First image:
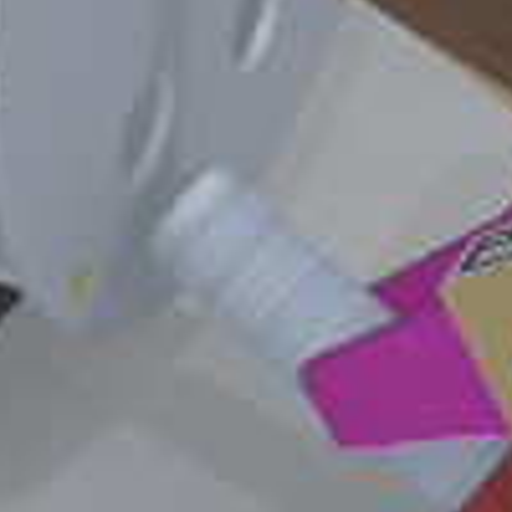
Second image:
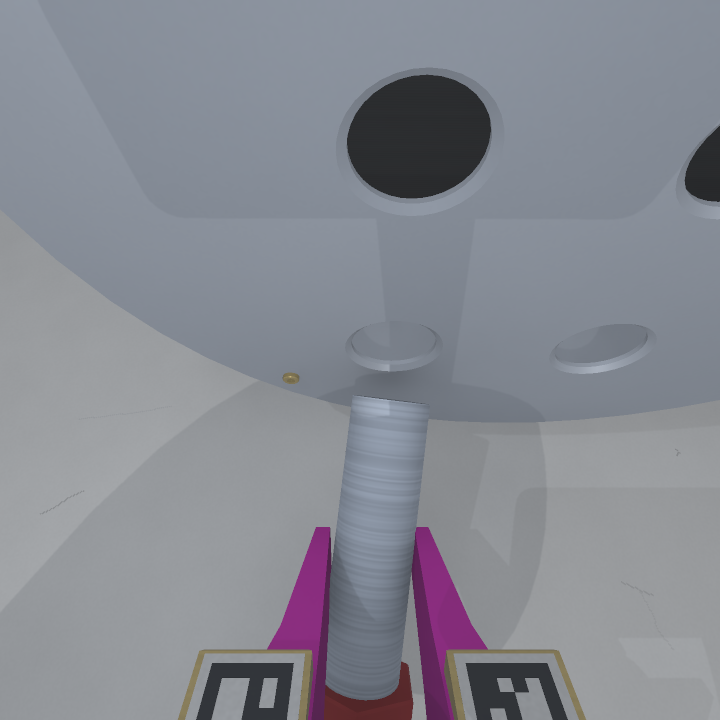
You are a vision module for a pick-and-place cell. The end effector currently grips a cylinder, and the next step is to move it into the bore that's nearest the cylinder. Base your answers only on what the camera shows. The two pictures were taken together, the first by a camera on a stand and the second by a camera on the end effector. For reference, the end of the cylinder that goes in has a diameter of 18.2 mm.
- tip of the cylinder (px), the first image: [182, 206]
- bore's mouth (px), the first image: [148, 127]
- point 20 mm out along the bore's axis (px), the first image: [269, 161]
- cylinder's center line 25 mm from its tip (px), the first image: [304, 314]
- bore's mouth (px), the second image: [393, 348]
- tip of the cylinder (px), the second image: [391, 399]
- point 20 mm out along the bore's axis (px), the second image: [396, 434]
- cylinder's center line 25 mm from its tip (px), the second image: [378, 507]
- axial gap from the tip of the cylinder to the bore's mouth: 6.9 mm
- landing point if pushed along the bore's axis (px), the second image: [390, 373]
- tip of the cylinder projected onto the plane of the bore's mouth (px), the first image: [141, 194]
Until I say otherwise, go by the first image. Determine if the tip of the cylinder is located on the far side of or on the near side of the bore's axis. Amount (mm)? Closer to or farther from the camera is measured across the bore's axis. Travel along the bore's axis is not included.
6.1 mm to the far side
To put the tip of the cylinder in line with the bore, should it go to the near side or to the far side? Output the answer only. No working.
near side
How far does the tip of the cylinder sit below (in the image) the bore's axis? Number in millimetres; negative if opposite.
10.2
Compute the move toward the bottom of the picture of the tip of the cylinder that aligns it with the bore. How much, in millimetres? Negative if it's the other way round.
-10.2
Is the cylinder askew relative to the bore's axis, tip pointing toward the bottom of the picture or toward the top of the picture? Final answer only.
up
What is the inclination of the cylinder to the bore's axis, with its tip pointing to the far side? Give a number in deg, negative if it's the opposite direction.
-8
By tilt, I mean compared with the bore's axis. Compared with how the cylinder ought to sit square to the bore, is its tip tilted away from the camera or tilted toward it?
Toward it
